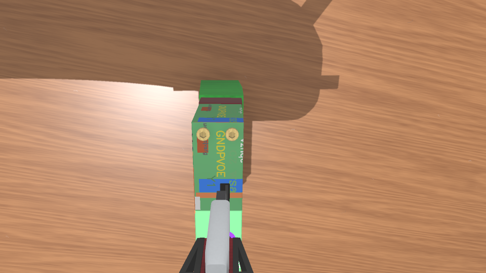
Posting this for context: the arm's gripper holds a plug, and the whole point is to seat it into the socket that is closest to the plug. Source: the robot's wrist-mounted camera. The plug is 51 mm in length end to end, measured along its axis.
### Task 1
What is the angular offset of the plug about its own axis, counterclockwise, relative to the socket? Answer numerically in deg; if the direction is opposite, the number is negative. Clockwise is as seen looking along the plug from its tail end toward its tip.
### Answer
0
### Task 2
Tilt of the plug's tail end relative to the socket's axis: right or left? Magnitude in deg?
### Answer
0 degrees
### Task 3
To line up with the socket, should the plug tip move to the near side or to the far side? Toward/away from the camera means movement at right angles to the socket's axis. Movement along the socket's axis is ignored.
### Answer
far side
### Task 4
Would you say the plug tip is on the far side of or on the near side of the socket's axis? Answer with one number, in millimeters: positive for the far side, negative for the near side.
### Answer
-2.2
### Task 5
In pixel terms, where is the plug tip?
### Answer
(221, 201)
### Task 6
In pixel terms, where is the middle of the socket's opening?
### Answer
(224, 194)
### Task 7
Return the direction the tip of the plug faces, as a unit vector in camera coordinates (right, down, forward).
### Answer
[-0.03, -0.32, 0.95]
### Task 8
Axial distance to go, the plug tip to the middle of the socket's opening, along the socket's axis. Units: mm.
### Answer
11.5 mm
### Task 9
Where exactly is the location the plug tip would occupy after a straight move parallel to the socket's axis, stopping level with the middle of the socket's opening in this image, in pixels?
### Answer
(222, 190)
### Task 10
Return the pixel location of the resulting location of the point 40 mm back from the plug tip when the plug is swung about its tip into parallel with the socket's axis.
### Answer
(218, 259)
